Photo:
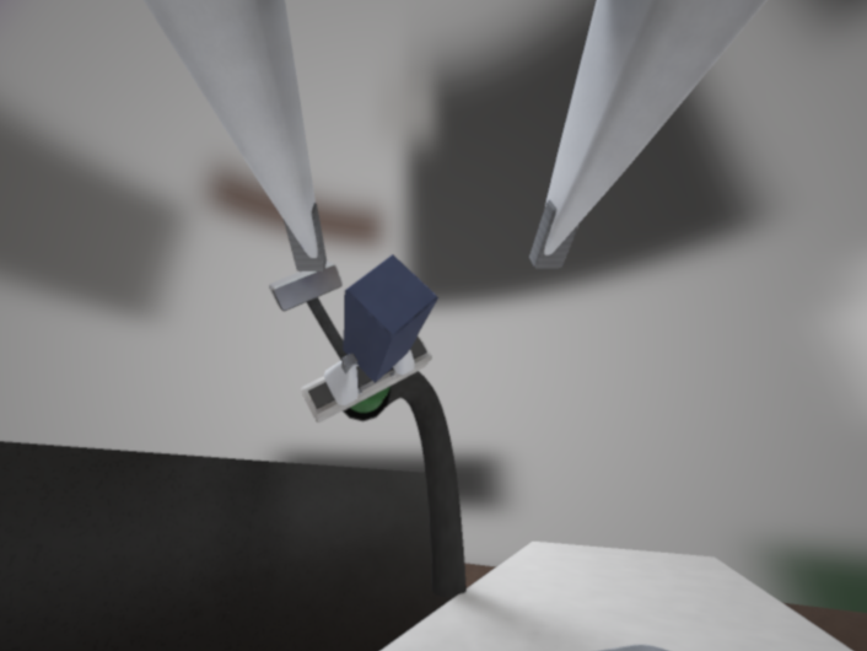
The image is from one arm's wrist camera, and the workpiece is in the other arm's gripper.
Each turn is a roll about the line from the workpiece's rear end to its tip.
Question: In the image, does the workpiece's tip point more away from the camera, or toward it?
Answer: Toward
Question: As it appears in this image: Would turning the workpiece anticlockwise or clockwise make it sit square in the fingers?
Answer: Clockwise
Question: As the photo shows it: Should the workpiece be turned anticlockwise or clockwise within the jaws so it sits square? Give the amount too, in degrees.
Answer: 15° clockwise
